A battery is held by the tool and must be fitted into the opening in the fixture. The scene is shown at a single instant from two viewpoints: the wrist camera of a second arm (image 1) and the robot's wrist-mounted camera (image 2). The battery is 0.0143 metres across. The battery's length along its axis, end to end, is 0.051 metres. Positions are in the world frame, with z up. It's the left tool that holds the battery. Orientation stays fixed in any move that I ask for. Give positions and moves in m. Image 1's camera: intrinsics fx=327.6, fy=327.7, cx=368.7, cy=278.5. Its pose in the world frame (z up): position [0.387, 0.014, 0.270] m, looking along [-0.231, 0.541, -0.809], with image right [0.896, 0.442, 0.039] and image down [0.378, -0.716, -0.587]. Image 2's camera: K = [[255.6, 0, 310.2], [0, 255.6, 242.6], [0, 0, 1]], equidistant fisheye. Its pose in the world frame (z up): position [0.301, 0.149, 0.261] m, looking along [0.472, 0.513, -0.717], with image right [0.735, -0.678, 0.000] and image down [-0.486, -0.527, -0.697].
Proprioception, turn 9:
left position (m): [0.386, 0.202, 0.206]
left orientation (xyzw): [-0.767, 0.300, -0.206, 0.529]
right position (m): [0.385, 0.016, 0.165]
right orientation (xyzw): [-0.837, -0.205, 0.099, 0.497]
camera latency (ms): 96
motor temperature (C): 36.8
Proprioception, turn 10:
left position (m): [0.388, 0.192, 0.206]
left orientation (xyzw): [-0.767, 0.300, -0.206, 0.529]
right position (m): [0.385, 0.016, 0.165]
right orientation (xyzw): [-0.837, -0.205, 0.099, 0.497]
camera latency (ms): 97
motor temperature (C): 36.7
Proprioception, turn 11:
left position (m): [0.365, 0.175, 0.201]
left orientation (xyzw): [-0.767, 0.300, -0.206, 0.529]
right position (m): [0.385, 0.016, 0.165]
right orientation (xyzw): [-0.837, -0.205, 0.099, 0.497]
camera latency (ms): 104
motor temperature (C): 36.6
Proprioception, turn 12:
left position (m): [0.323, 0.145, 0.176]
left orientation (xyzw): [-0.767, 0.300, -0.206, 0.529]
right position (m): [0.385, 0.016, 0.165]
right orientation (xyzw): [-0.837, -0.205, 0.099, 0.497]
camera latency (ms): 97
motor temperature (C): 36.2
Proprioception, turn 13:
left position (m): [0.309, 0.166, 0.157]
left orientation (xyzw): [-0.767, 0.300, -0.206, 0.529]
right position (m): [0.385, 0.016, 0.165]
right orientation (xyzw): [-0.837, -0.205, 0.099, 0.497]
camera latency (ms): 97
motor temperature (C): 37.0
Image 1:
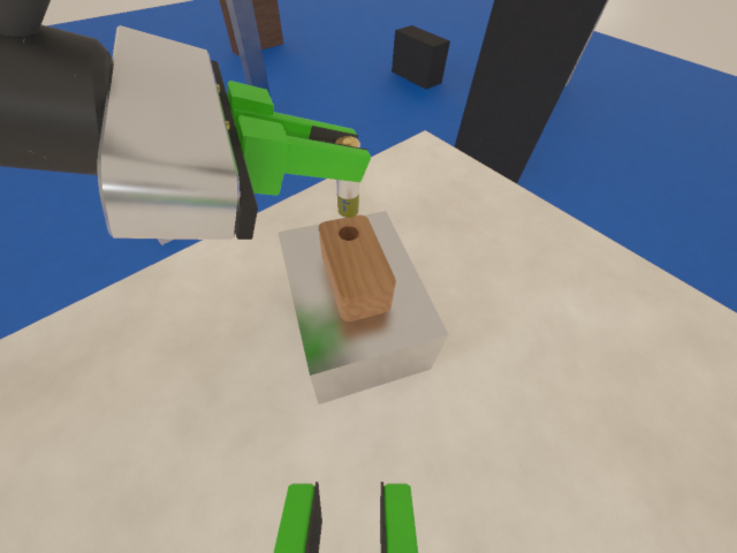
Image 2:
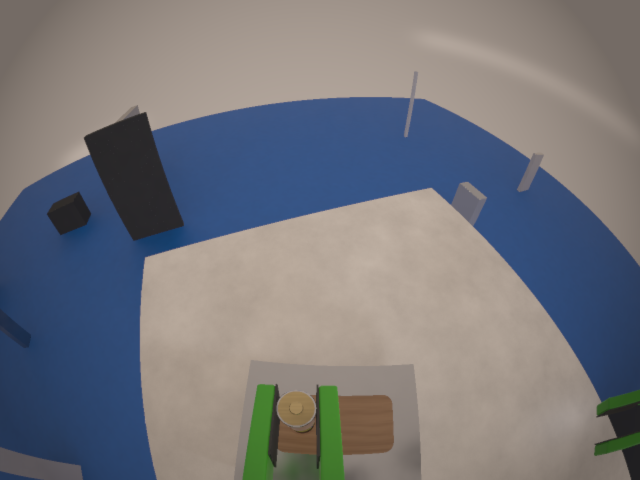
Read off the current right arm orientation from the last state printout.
[-0.837, -0.205, 0.099, 0.497]
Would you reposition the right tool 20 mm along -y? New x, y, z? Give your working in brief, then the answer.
Now at [0.385, 0.016, 0.165]
Move by [0.000, -0.020, 0.000]
x: 0.385 + 0.000 = 0.385
y: 0.016 - 0.020 = -0.004
z: 0.165 + 0.000 = 0.165
Final answer: [0.385, -0.004, 0.165]
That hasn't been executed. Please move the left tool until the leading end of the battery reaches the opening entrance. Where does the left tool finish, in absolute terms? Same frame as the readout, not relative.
[0.309, 0.166, 0.136]
